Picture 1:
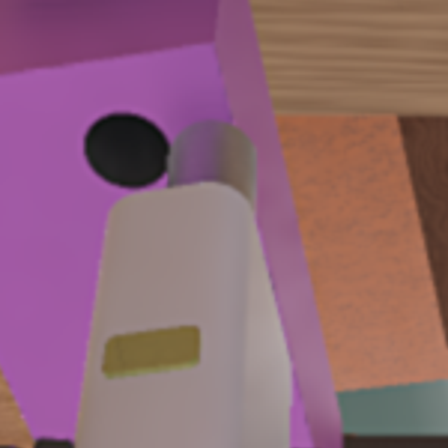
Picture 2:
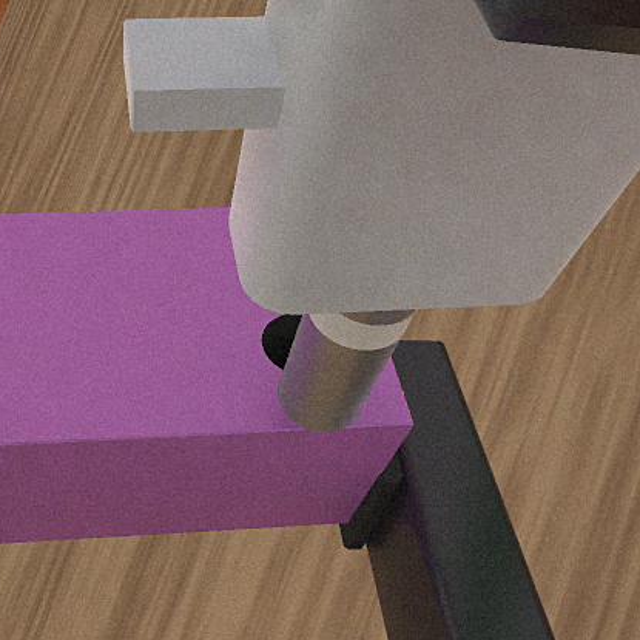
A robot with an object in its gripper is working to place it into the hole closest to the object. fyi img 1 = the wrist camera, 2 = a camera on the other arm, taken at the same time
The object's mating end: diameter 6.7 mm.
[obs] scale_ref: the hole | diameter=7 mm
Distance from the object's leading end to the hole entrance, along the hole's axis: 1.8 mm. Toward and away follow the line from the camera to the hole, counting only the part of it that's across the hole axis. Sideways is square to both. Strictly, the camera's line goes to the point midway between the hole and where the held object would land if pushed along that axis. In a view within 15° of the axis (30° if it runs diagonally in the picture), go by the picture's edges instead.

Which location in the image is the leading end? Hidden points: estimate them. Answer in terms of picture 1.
(213, 156)
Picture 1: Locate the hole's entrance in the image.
(127, 151)
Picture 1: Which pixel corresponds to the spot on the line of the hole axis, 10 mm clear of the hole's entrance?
(113, 230)
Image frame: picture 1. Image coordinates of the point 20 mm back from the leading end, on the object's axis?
(201, 329)
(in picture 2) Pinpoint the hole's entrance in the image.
(301, 343)
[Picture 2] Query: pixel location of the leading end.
(318, 397)
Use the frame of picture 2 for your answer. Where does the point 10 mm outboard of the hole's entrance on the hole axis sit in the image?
(330, 261)
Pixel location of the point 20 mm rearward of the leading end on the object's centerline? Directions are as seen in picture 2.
(403, 207)
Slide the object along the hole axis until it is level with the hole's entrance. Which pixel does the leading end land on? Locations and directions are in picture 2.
(313, 409)
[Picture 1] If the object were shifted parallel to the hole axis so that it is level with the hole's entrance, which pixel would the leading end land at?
(215, 143)
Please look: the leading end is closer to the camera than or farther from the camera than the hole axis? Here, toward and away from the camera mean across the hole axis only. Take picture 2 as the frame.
Closer
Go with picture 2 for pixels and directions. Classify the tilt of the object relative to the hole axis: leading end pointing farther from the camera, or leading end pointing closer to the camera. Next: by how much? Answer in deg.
1° farther
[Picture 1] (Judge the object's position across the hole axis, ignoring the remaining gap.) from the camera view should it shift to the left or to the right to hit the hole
to the left
